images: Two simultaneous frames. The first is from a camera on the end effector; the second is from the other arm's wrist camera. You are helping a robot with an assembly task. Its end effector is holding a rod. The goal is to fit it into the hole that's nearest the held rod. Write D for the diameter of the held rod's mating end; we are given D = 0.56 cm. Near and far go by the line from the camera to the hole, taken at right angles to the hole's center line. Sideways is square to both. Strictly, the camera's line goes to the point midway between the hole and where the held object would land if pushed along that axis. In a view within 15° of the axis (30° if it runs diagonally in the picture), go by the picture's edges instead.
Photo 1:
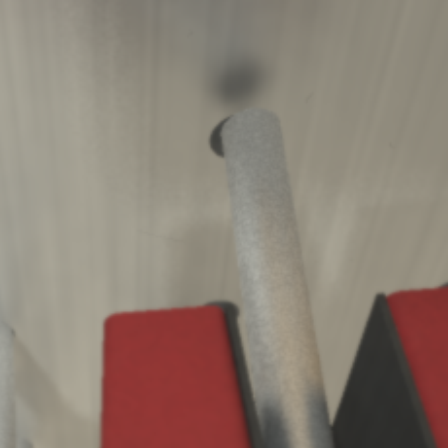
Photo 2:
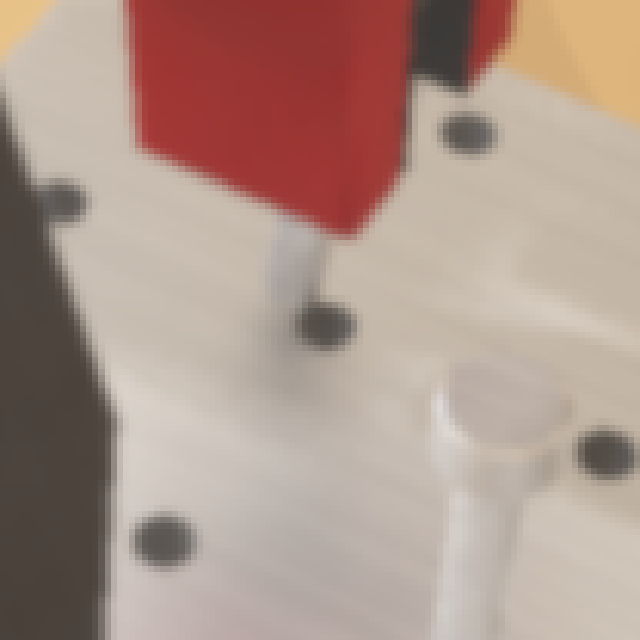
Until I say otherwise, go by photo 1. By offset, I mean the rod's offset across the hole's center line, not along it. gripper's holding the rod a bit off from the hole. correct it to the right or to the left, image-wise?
to the left

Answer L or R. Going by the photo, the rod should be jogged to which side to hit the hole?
L

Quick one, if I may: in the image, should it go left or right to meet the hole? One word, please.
left

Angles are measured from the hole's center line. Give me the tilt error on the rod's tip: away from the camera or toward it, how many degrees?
Toward the camera, 6°

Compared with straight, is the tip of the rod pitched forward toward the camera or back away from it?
The tip is pitched forward toward the camera.

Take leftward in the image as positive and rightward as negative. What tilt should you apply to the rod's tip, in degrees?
4°

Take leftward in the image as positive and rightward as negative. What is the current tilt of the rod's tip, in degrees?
-4°

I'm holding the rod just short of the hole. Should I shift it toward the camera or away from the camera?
I should shift it away from the camera.

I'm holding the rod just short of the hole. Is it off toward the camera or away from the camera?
It's off toward the camera.
